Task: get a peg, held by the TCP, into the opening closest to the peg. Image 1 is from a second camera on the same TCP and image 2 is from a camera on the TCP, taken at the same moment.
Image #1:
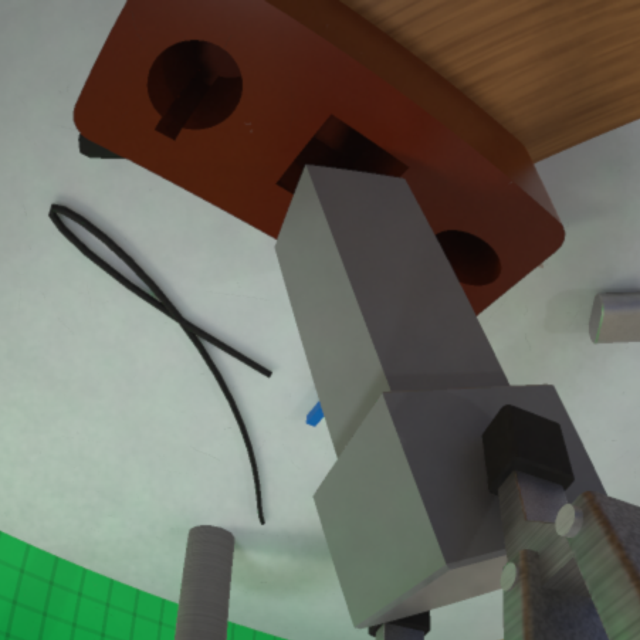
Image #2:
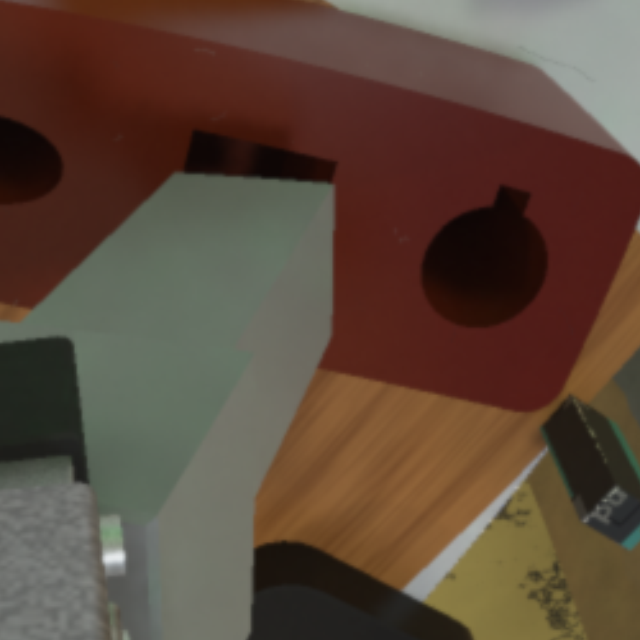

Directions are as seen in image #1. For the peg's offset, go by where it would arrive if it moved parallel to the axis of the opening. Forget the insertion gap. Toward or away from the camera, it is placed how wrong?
Too far away from the camera
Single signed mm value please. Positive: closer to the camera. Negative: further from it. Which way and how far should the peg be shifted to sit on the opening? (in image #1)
1.1
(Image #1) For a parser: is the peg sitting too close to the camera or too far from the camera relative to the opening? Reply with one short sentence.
It is too far from the camera.
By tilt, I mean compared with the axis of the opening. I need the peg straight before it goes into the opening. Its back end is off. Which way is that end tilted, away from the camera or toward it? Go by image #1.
Away from the camera.
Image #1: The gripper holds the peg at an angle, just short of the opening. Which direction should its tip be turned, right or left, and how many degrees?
Right, 18 degrees
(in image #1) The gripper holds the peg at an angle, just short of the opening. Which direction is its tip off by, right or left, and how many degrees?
Left, 18 degrees
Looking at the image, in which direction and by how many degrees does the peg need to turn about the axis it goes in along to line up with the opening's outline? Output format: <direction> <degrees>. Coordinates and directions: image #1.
clockwise 17
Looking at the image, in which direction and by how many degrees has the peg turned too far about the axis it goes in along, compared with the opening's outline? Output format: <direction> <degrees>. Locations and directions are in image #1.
counterclockwise 17
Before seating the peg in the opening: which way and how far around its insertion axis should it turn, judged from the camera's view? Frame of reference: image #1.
clockwise 17°
